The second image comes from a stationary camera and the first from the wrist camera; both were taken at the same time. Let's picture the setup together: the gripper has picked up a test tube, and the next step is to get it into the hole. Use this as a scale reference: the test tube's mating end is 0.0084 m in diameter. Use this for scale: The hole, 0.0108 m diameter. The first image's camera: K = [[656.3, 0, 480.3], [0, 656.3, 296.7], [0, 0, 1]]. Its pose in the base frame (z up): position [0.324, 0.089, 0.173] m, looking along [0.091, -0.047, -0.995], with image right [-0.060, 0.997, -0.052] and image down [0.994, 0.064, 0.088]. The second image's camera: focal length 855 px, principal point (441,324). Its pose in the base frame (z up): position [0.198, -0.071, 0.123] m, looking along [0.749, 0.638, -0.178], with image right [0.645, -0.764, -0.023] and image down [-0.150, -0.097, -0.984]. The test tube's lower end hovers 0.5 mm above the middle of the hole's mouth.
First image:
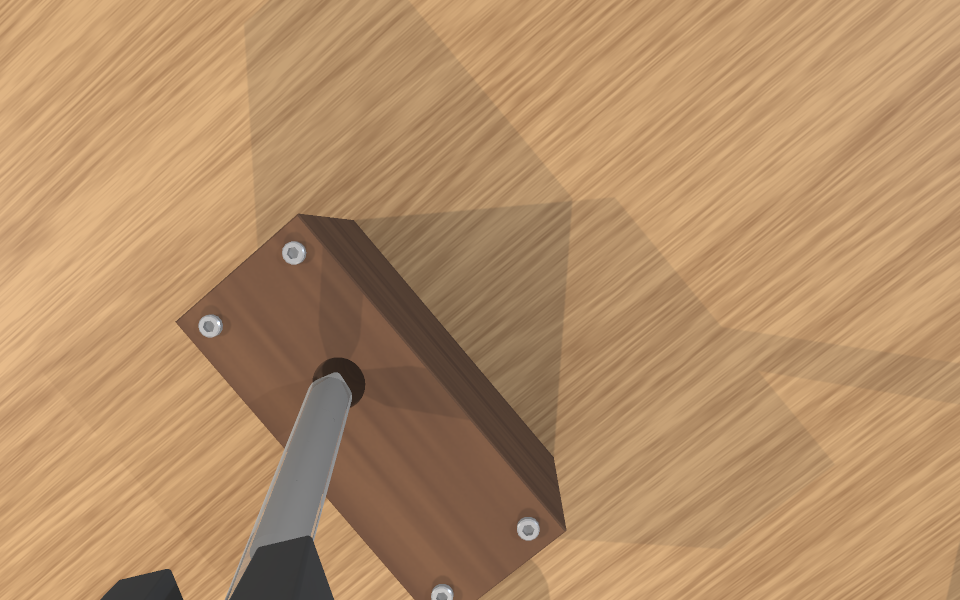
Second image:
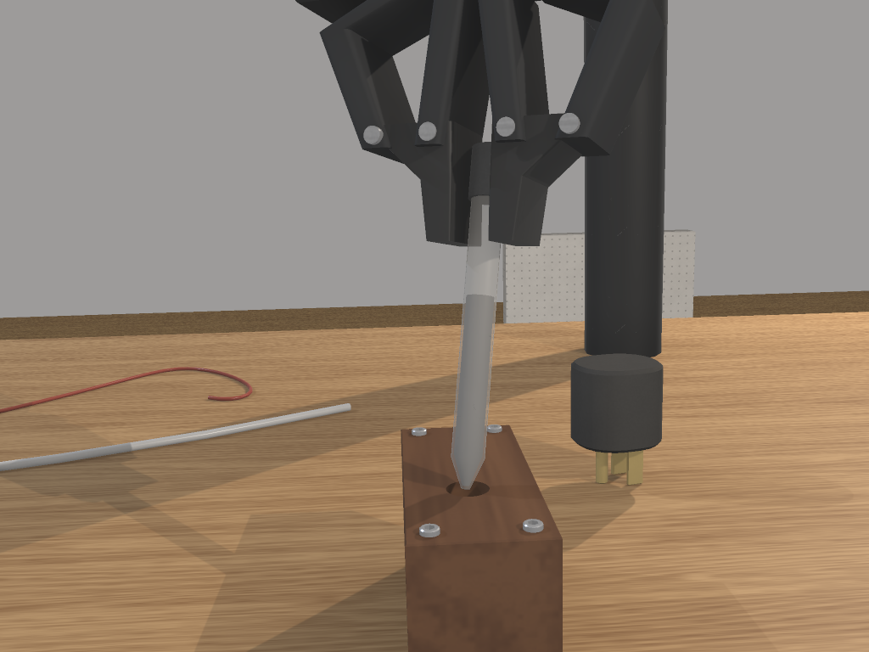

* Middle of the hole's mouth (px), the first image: (338,383)
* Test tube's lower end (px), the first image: (336,376)
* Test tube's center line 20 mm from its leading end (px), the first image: (317,434)
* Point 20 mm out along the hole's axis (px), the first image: (307,409)
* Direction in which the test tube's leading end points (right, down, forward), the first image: [-0.04, -0.38, 0.92]
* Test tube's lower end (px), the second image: (465,489)
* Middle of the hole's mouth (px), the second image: (467,488)
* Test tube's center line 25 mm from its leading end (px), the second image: (473,387)
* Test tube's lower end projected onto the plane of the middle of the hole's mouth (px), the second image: (465,490)
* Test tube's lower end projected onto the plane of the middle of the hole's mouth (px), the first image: (336,376)
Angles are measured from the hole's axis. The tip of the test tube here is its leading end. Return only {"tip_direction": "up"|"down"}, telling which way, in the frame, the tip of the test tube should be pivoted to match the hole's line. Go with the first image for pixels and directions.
{"tip_direction": "down"}
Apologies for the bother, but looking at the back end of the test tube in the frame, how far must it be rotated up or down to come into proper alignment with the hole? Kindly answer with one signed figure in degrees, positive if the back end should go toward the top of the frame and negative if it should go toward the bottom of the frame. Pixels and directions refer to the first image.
+17°
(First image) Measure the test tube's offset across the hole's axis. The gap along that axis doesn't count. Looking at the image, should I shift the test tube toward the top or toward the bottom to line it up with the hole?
Shift it toward the bottom of the image.
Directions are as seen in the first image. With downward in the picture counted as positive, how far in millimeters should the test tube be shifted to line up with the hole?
+1.5 mm
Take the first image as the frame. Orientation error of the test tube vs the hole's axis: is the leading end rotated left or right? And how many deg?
Left, 5 deg
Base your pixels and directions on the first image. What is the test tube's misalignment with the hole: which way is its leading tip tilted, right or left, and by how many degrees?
Left, 5 degrees
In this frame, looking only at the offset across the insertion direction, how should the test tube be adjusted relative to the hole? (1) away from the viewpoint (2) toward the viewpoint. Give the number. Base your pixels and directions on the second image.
1
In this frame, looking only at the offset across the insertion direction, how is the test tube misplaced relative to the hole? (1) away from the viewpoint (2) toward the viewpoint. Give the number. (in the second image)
2
